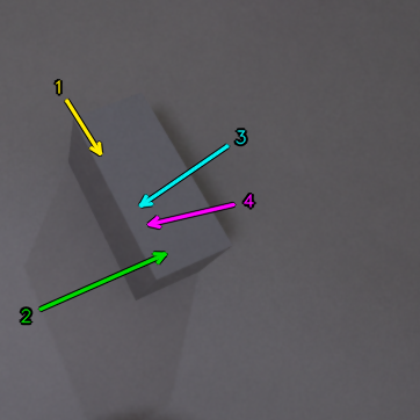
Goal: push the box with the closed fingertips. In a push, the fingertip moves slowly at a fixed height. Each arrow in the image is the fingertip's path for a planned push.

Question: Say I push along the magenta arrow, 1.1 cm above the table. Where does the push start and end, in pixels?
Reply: From [233, 204] to [149, 224]

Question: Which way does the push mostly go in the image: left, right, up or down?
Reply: left

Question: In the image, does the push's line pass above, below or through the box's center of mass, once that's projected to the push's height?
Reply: Below it

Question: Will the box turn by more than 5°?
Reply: Yes.
